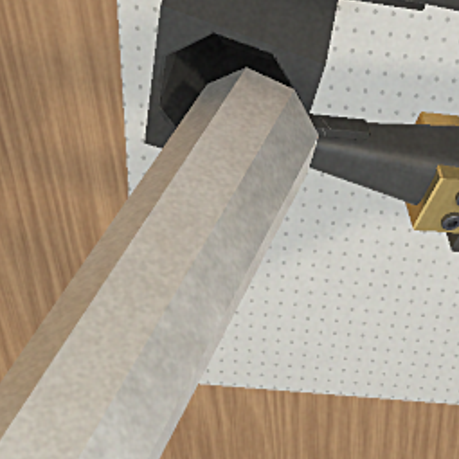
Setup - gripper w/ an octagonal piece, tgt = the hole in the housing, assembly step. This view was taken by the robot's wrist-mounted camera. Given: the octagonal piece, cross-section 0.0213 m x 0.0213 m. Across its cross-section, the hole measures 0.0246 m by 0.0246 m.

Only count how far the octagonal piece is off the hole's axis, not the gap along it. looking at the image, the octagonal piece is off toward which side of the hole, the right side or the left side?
the right side
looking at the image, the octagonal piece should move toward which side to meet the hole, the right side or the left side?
the left side
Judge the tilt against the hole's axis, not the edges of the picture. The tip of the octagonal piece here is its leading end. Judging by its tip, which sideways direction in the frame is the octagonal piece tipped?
Right
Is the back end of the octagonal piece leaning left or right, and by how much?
Left, 12°
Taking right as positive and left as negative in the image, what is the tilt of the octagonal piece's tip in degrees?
12°
